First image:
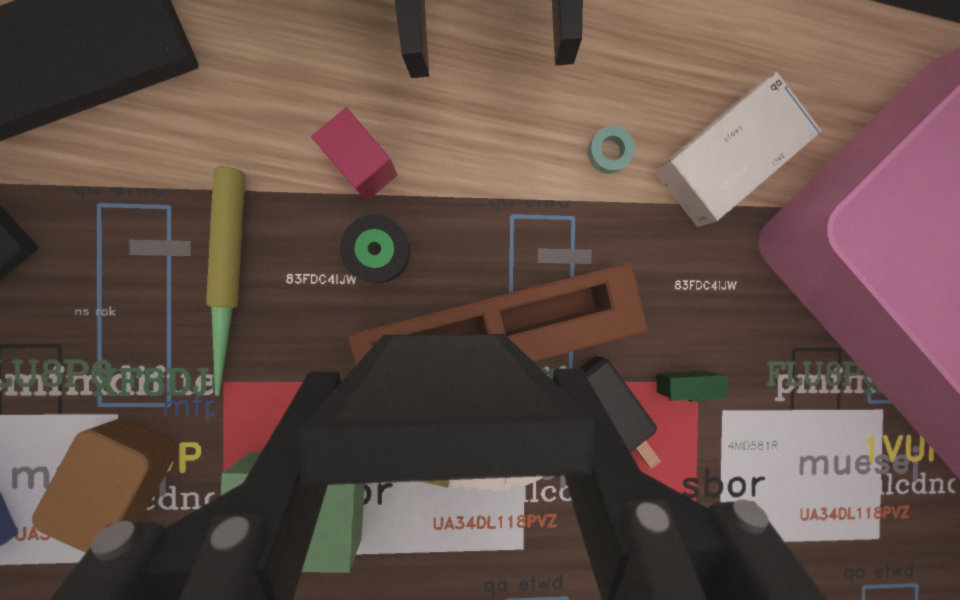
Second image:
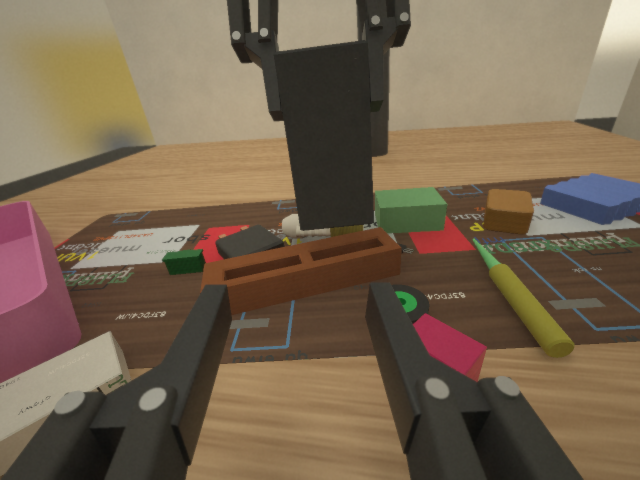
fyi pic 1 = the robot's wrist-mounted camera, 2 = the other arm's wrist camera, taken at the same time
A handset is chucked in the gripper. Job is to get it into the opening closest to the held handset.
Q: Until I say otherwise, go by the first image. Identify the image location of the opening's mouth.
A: (431,342)
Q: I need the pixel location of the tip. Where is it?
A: (444,345)
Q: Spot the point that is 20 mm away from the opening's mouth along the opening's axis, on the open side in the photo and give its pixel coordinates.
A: (429,347)
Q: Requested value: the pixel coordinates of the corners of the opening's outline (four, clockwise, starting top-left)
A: (372,343), (483,315), (490,341), (379,370)
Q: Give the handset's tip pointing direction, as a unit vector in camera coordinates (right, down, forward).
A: [-0.09, -0.09, 0.99]
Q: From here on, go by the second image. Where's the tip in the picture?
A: (336,225)
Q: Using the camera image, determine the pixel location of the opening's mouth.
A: (346,247)
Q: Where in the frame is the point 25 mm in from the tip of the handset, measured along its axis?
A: (333,189)
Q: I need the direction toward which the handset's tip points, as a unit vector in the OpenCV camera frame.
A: [0.11, 0.90, 0.43]
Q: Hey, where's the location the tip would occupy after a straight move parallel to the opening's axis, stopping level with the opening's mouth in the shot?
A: (338,249)
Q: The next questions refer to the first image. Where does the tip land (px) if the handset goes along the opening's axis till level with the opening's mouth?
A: (445,340)
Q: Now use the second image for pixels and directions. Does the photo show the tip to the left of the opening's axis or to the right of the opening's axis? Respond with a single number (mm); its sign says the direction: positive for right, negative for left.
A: -6.0
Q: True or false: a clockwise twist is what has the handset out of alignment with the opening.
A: True
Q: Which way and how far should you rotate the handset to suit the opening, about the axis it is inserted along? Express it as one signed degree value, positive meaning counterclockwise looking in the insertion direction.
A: +14.3°
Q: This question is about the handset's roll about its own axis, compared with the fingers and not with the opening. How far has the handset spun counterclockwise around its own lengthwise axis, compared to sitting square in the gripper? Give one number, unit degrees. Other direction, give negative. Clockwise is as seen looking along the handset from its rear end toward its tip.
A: 0.0
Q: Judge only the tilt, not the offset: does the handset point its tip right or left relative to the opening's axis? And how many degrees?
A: 1.3° right
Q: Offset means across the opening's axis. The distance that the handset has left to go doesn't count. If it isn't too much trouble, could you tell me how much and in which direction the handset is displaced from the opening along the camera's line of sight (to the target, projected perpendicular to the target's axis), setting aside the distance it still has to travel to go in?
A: 1.0 mm toward the camera
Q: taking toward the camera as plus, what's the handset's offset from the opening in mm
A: +1.0 mm
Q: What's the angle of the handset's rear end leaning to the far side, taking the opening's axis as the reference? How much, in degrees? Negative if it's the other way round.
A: 4.1
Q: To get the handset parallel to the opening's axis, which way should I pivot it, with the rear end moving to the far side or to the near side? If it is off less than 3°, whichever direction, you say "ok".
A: near side
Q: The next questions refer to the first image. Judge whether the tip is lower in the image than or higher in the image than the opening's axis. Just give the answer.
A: higher
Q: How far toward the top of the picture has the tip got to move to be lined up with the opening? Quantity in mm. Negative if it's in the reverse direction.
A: -0.7
